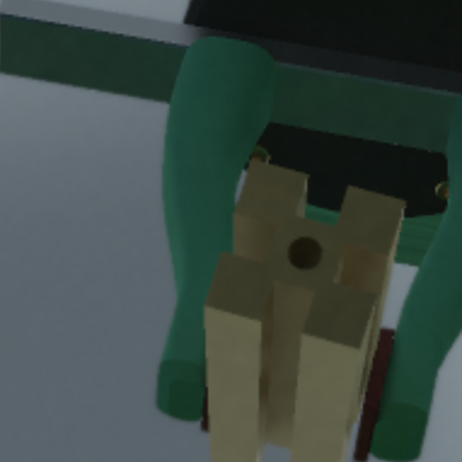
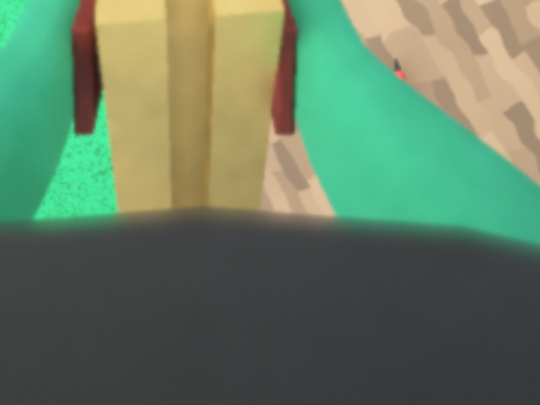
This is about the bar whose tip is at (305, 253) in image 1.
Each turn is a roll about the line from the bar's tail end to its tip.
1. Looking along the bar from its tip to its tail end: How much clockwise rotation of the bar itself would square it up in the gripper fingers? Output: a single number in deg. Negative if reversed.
-5

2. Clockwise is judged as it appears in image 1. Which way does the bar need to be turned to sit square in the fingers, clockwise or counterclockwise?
Counterclockwise

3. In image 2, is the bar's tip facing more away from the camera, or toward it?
Away

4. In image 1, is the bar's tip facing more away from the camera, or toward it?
Toward
